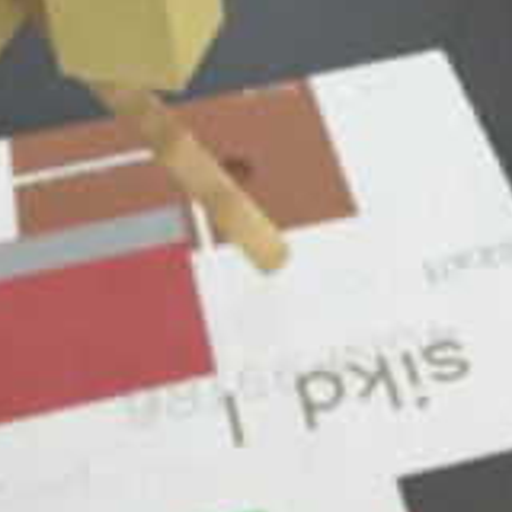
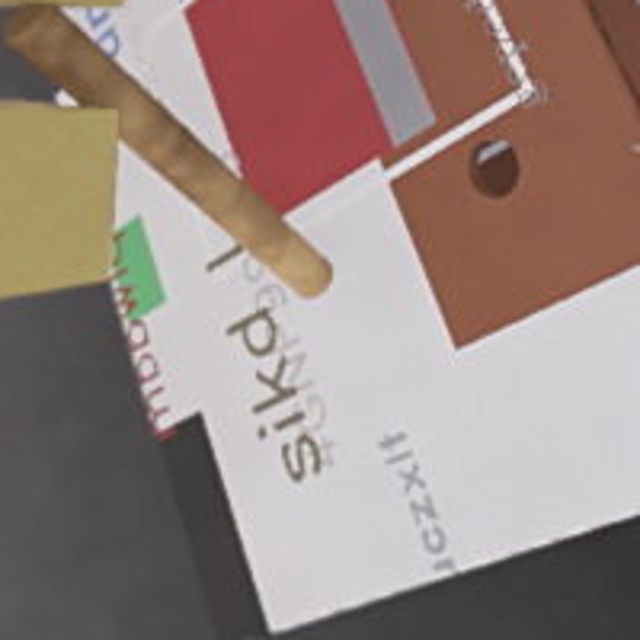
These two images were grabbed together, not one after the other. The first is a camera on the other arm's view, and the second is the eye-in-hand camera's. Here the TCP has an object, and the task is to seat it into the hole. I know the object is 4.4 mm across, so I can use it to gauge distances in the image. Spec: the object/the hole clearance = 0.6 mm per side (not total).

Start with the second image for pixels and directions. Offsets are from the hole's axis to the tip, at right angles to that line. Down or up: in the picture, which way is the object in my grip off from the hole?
down
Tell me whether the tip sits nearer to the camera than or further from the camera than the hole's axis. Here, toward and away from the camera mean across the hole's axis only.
Further
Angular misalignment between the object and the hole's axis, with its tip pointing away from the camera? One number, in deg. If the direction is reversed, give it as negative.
+9.7
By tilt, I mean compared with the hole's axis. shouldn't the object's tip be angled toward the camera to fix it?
yes
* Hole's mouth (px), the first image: [229, 173]
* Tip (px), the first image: [278, 262]
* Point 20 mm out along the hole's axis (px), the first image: [210, 42]
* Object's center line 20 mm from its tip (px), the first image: [160, 132]
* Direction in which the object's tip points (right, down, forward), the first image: [0.60, 0.73, 0.32]
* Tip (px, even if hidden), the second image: [316, 280]
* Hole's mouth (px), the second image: [493, 168]
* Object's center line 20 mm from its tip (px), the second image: [197, 173]
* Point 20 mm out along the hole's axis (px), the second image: [359, 180]
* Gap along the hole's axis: 5 mm
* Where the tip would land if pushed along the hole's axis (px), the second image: [347, 274]
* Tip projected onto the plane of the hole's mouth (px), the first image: [282, 292]
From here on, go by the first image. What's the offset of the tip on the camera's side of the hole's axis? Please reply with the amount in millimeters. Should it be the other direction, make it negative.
+20
